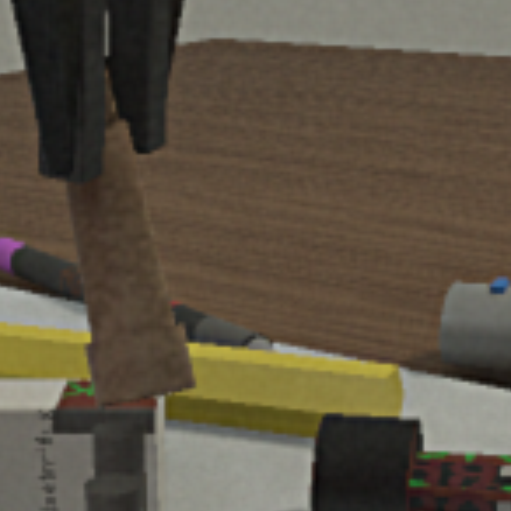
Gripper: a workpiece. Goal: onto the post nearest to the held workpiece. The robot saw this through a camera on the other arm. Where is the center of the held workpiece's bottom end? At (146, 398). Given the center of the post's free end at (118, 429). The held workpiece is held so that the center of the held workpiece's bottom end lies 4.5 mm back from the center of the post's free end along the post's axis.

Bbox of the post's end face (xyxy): [91, 420, 144, 438]
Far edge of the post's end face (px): (118, 420)
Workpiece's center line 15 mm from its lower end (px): (124, 289)
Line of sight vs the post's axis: 70°
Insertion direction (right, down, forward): [0.03, 0.95, 0.31]
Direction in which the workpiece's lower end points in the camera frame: [0.20, 0.98, -0.02]
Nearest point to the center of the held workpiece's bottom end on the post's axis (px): (116, 398)
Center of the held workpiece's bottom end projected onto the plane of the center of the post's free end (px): (147, 429)

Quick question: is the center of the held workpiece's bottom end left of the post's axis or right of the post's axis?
Right

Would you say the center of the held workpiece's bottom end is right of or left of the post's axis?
Right

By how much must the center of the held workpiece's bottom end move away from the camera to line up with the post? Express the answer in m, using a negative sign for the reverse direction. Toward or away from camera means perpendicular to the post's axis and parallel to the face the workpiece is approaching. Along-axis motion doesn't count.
0.0003

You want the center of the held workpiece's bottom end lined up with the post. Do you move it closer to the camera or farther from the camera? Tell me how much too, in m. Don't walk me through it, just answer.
0.0003 m farther

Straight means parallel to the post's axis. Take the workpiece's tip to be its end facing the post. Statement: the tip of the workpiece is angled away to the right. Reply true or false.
true

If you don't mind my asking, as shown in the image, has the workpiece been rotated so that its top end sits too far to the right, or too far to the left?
Its top end sits 9° too far to the left.

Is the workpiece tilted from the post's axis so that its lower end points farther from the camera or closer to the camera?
Closer

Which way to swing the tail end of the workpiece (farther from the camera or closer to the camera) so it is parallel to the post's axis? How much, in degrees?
19° closer
